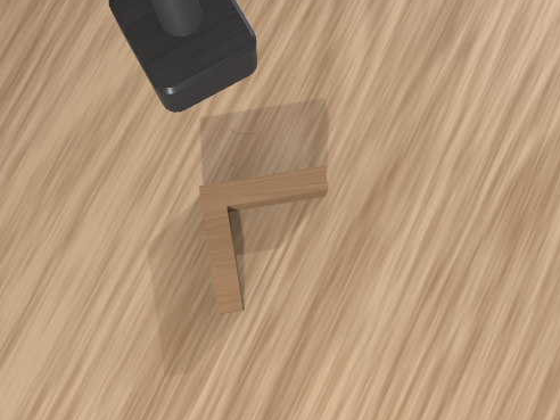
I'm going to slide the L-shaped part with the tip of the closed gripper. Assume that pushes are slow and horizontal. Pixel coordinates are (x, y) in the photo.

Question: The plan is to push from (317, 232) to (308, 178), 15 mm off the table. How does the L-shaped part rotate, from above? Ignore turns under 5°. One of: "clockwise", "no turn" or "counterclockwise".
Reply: counterclockwise
